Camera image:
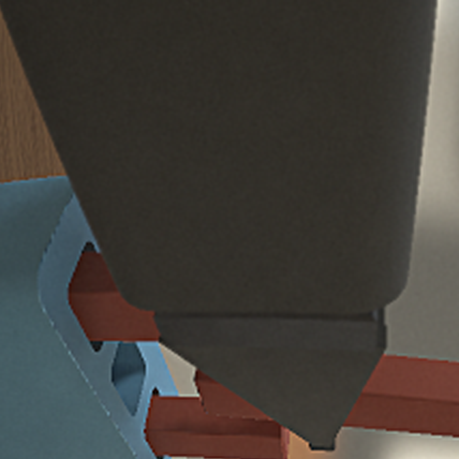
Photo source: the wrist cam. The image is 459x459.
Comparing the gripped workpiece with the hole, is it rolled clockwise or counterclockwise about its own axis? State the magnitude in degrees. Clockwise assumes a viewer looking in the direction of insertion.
0.0 degrees
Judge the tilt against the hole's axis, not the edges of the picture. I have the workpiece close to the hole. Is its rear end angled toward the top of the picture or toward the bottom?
Bottom
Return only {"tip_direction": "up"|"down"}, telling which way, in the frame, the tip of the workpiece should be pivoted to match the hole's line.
{"tip_direction": "down"}
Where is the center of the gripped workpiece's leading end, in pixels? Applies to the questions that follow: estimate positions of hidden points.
[203, 378]
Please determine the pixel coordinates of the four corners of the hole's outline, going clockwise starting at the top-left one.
[125, 319], [147, 367], [134, 421], [108, 376]
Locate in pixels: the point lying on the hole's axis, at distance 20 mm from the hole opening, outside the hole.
[198, 373]
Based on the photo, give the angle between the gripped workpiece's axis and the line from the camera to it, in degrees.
74.9
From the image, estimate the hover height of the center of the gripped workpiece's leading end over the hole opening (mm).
21.2
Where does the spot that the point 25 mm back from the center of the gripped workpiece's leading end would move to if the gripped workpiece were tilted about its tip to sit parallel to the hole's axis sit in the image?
[294, 382]
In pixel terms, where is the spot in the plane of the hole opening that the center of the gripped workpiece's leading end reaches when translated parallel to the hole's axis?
[131, 376]
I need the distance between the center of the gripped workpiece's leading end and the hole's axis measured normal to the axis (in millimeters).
1.8
